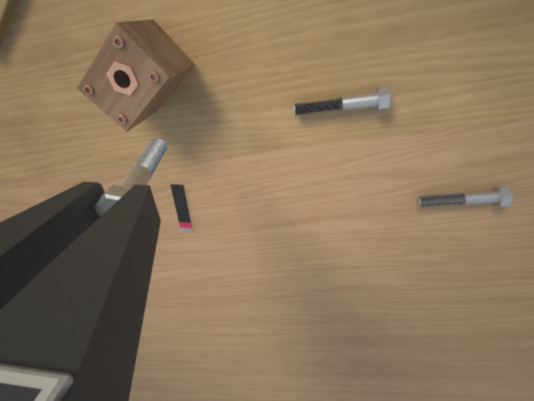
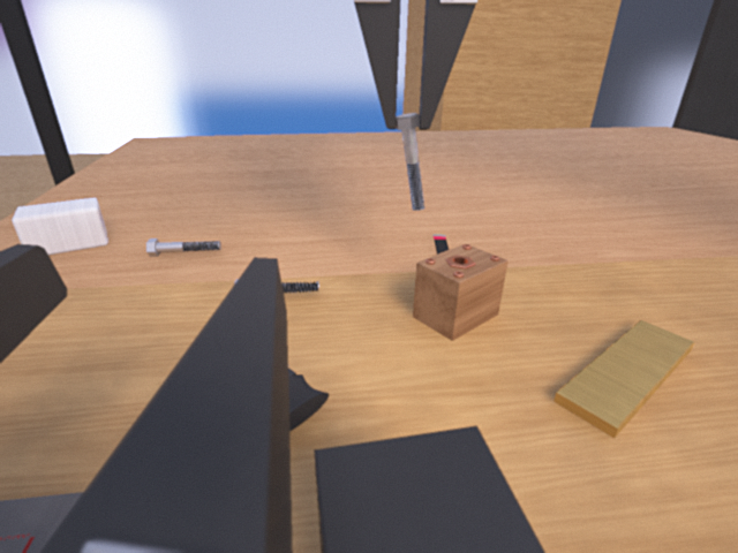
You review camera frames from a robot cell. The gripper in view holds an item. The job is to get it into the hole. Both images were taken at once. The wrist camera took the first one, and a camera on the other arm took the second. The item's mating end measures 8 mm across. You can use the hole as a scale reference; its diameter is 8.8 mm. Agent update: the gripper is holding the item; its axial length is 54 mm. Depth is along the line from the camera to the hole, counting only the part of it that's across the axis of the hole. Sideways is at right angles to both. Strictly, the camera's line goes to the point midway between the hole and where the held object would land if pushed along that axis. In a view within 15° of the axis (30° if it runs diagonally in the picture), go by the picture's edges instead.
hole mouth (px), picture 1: [122, 79]
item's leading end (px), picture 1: [159, 145]
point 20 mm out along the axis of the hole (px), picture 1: [97, 88]
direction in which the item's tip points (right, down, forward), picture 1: [-0.05, -0.57, 0.82]
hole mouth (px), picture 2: [460, 260]
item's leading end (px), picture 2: [418, 208]
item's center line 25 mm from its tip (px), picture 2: [413, 167]
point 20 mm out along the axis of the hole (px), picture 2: [464, 227]
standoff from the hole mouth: 22 mm
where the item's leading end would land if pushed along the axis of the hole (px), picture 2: [416, 242]
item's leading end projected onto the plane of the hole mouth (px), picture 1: [176, 129]

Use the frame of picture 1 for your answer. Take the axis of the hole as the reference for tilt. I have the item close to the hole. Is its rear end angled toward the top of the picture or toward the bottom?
Bottom

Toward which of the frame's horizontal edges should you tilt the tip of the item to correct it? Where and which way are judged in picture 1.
Toward the bottom edge

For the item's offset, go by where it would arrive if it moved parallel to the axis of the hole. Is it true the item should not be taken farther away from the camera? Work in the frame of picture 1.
No

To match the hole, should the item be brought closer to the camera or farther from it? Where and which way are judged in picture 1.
Farther

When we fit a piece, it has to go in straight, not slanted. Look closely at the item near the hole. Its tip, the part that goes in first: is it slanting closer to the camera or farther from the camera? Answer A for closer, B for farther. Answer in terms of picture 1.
B
